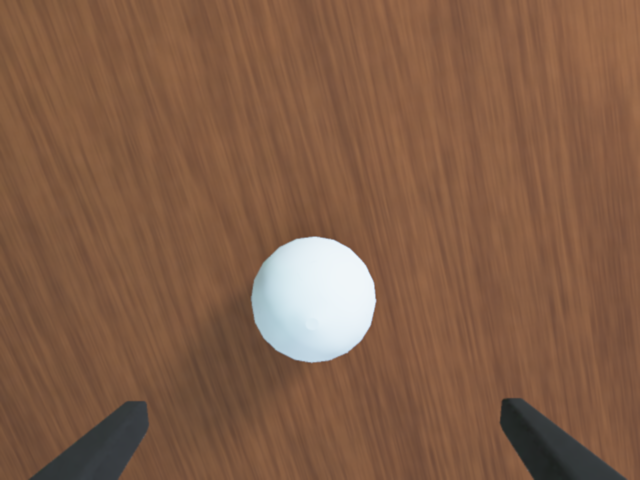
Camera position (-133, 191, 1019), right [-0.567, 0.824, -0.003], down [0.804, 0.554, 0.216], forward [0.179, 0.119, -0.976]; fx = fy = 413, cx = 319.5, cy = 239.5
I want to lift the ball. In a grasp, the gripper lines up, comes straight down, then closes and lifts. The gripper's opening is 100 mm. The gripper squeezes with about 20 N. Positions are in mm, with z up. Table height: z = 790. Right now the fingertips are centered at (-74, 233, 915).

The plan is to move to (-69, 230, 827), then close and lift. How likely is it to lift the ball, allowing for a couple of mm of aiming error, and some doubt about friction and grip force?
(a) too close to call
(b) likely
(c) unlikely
b

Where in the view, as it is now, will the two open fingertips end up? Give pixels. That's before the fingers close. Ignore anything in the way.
(212, 306) and (415, 304)

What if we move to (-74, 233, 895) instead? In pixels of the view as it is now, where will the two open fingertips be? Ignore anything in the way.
(173, 377) and (475, 374)

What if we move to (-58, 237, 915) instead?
(132, 460) and (475, 458)

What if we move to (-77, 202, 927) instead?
(25, 371) and (433, 368)

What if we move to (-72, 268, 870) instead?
(268, 391) and (518, 389)

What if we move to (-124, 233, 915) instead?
(242, 273) and (625, 270)

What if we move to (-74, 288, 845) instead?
(313, 379) and (528, 378)
